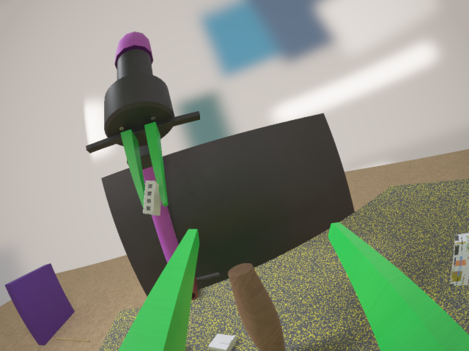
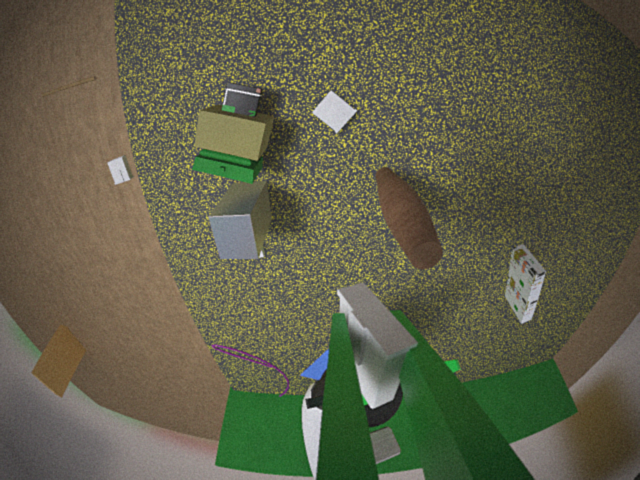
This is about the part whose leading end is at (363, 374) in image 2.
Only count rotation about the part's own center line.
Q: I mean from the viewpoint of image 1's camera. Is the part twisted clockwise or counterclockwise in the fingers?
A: clockwise
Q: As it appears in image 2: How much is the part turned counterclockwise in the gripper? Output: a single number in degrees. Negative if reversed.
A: 20
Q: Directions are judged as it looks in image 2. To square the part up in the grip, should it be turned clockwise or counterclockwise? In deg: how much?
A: 20° clockwise
